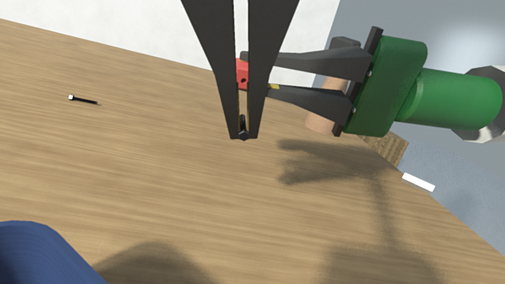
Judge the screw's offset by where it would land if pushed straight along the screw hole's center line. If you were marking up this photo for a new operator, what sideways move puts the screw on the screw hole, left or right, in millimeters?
Right, 8.4 mm

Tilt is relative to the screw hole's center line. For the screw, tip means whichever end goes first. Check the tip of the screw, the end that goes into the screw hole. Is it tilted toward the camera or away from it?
Away from it

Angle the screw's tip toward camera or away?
toward

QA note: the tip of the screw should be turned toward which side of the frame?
Left

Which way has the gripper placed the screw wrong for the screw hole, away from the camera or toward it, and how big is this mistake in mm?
Away from the camera, 7.2 mm.
